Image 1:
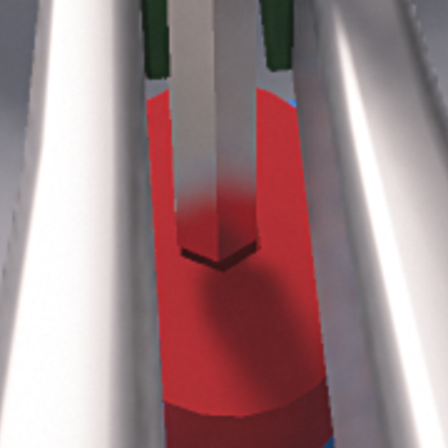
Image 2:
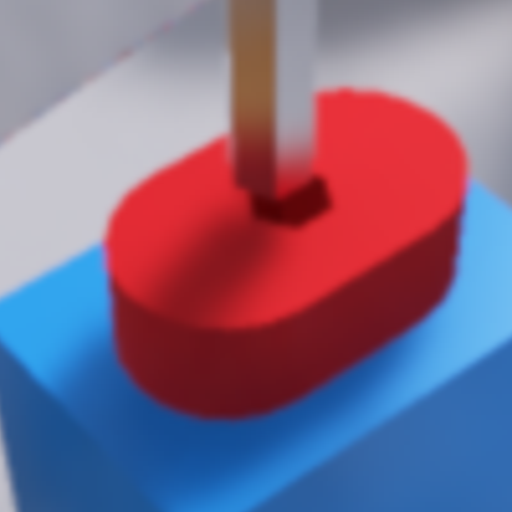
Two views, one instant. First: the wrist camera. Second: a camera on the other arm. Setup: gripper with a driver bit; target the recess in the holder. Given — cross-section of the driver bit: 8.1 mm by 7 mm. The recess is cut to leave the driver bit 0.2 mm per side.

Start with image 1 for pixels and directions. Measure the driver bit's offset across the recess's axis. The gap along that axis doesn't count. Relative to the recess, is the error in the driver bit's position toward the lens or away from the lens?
Toward the lens
